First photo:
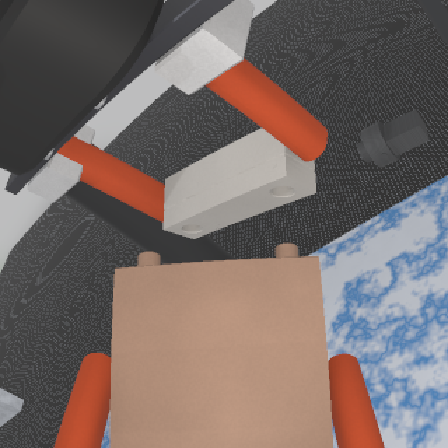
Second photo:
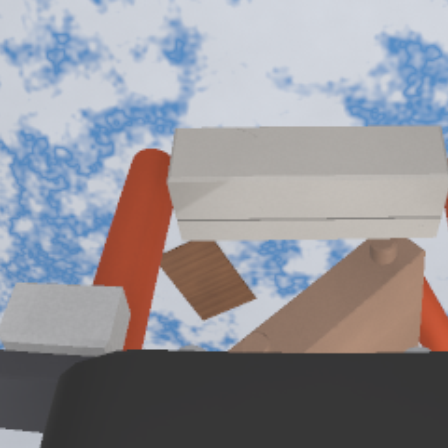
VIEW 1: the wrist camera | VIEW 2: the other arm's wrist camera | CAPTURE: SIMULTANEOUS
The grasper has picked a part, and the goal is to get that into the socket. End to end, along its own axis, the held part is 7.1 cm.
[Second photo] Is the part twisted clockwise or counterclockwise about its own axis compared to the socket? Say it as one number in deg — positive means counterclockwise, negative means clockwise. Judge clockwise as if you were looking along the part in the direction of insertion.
-41
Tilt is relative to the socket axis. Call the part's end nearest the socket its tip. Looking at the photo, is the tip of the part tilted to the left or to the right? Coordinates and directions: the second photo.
To the left.
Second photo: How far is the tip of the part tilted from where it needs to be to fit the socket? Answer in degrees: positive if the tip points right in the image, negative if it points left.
-6°
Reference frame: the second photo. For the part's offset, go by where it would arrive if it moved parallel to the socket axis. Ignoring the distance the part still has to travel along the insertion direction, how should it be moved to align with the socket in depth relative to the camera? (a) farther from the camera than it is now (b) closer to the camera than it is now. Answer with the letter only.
a
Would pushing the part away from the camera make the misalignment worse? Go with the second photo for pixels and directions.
No
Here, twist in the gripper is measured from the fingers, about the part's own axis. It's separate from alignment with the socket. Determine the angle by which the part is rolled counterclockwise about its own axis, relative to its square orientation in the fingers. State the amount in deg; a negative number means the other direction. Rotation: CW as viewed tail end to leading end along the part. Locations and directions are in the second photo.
5
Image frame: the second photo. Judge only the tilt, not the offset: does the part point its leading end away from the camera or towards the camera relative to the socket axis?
away
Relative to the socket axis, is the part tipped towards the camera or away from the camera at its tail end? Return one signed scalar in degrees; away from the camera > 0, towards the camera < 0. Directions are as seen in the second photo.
-4
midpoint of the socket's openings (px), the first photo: x=233, y=211
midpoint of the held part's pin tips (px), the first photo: x=217, y=250
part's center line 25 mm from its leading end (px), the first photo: x=218, y=320
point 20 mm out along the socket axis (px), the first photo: x=234, y=262
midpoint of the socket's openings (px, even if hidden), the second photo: x=308, y=212
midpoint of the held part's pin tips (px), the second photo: x=322, y=289
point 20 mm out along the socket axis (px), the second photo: x=308, y=255
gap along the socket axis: 19.3 mm
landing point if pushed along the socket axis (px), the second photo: x=323, y=250
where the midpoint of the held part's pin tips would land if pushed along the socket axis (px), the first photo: x=217, y=199
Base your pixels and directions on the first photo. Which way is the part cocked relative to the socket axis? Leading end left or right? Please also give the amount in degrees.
1° left
